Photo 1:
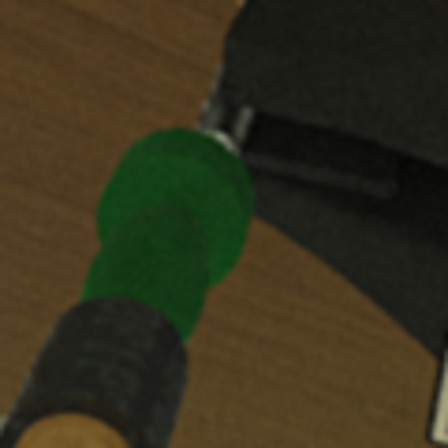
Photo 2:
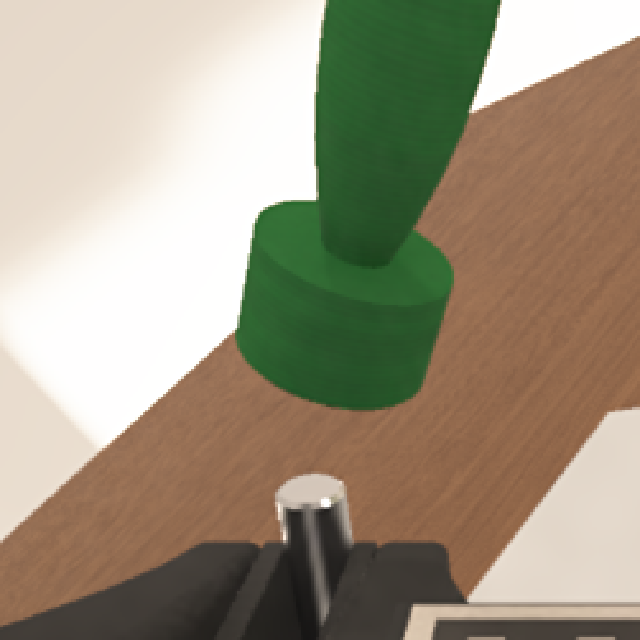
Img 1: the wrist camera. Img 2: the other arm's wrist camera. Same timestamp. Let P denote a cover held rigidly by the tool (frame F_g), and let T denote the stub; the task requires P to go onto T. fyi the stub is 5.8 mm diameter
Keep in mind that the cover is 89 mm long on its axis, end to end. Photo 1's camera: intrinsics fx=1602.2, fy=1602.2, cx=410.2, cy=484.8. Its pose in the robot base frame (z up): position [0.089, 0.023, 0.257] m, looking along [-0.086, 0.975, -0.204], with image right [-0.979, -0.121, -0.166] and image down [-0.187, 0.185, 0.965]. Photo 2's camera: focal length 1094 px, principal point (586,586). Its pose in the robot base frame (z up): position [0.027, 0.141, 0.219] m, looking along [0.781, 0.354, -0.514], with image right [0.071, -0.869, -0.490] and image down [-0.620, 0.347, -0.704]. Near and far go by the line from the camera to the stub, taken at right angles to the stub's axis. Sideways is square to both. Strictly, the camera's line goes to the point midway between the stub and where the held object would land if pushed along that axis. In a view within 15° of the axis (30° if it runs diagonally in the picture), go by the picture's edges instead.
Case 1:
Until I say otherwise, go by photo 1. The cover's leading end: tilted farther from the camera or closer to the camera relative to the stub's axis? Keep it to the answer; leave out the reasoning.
Farther
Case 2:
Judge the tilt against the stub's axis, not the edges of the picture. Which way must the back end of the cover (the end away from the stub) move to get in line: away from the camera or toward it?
Away from the camera
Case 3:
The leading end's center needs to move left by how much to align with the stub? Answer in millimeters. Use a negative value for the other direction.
-1.3
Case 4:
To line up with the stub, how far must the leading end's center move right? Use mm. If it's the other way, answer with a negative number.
1.3
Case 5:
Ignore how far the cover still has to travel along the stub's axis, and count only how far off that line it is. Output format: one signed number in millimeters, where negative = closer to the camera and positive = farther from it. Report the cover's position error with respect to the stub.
-3.1
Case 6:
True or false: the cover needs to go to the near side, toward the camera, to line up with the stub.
False
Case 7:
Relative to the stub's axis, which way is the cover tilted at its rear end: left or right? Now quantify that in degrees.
0 deg
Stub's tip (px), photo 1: (212,155)
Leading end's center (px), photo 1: (183,196)
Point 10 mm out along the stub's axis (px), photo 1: (190,211)
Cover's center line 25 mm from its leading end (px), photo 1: (147,287)
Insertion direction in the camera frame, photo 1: [0.15, -0.74, 0.66]
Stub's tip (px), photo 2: (310,488)
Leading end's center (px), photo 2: (331,356)
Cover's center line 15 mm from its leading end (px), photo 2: (374,176)
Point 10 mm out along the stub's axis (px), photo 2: (291,378)
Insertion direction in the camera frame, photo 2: [0.00, 0.82, 0.57]
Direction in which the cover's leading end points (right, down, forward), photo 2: [-0.34, 0.71, 0.61]
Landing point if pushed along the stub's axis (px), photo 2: (350,485)
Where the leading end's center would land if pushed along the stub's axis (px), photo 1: (209,129)
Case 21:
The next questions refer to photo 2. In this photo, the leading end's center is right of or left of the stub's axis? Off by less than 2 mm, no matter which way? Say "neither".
Right
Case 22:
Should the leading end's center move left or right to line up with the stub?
Left
